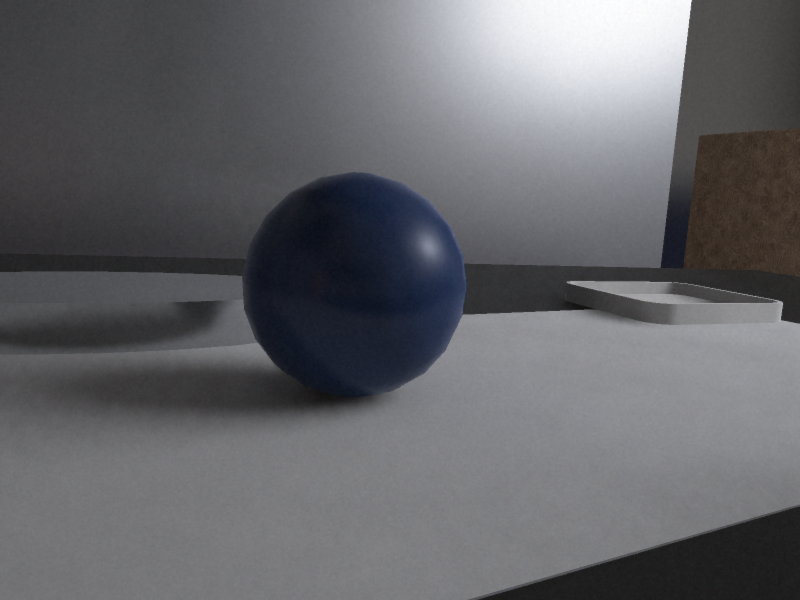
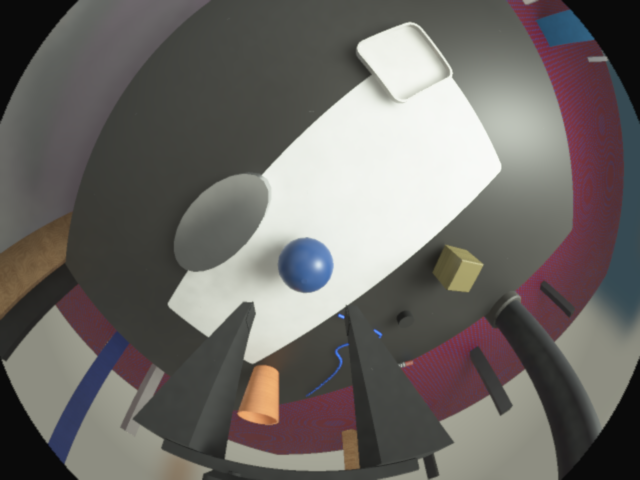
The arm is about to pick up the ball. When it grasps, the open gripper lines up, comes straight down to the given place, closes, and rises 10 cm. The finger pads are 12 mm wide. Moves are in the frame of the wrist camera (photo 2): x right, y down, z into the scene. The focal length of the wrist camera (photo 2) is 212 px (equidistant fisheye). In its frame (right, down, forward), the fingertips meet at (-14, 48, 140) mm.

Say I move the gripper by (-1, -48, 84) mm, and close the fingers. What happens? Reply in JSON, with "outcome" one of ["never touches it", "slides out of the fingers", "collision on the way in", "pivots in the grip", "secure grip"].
{"outcome": "slides out of the fingers"}
